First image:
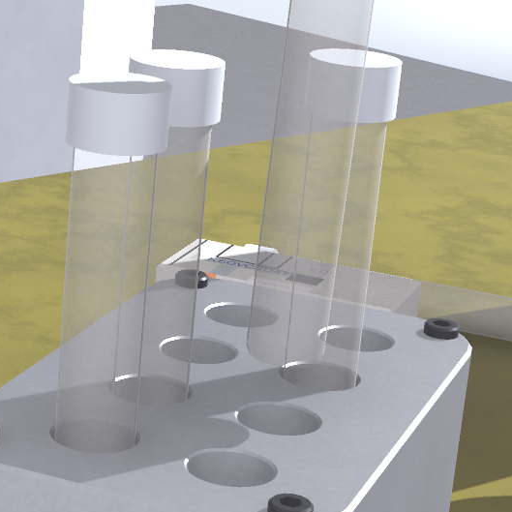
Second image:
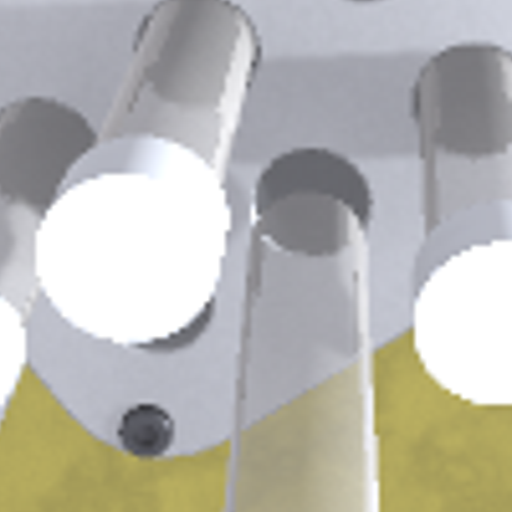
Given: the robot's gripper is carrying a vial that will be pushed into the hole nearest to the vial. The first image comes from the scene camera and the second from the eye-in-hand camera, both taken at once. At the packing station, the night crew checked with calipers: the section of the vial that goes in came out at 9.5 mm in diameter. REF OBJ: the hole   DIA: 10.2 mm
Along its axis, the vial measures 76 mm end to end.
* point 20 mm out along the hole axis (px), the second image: [300, 305]
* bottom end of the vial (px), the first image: [283, 355]
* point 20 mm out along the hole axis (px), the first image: [294, 263]
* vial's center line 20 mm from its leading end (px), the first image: [305, 196]

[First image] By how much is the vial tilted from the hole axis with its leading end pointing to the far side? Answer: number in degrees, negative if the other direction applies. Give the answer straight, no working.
-1

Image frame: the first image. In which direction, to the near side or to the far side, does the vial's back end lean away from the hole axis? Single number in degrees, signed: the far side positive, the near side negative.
+1

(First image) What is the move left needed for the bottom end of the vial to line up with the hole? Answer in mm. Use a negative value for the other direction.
-0.1
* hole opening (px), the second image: [311, 204]
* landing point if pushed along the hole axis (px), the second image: [311, 201]
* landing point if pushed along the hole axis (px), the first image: [277, 417]
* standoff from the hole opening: 8.2 mm
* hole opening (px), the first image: [278, 418]

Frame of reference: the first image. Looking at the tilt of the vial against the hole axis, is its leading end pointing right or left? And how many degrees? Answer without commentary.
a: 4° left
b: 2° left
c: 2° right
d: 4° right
b
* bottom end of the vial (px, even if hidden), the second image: [307, 239]
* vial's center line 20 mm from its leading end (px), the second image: [305, 351]

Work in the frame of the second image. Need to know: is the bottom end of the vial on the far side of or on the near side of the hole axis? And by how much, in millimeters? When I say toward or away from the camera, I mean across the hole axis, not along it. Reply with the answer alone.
near side, 0.2 mm
